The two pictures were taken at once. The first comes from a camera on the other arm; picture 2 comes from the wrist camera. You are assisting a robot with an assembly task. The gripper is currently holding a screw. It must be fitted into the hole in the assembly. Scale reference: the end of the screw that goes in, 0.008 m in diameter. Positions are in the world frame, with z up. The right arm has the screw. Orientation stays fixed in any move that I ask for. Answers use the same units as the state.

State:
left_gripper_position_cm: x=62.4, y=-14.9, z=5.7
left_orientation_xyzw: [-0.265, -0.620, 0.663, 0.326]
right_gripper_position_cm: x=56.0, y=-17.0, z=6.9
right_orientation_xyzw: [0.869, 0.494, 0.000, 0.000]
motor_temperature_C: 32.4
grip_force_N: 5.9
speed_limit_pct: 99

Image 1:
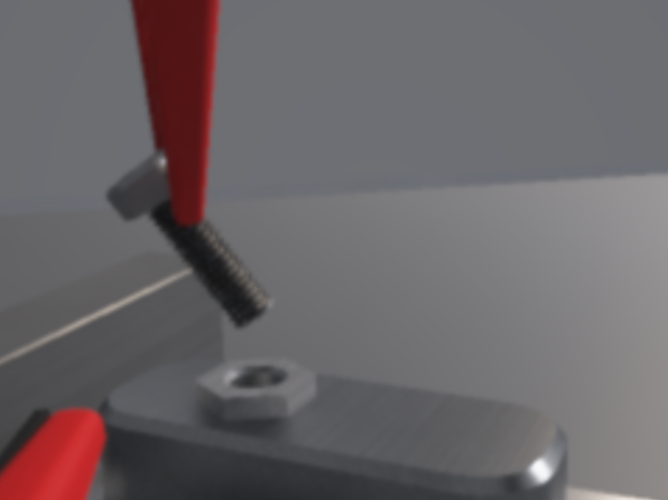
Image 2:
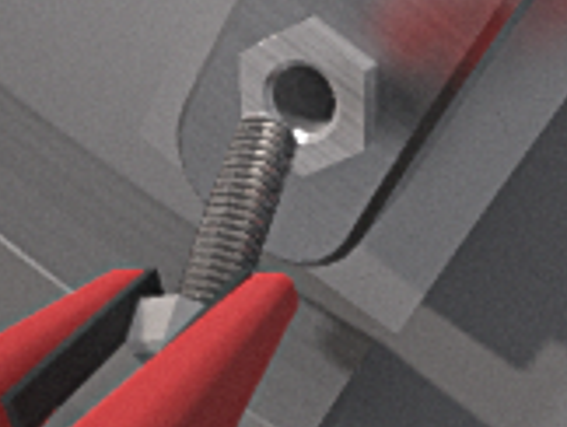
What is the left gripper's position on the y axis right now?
-14.9
